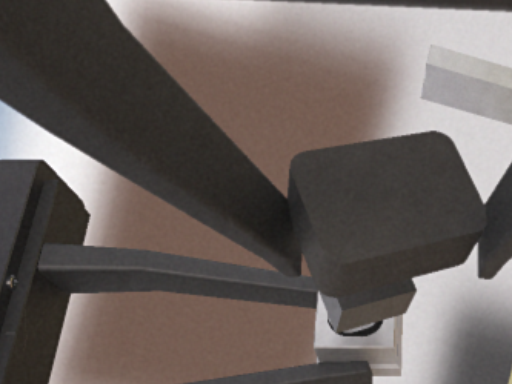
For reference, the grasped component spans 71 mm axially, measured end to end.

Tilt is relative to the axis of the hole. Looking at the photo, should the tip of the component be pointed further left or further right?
It should be pointed further right.
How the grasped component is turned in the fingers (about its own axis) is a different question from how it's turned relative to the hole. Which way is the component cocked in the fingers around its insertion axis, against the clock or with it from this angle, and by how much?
Against the clock, 23.3°
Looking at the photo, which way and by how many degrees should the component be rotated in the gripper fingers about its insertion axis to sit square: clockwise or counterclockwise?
clockwise, 23.3°
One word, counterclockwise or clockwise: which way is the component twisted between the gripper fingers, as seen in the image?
counterclockwise
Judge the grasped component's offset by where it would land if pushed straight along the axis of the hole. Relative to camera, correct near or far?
Far
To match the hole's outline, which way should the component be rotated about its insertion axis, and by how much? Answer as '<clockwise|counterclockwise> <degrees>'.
clockwise 23.3
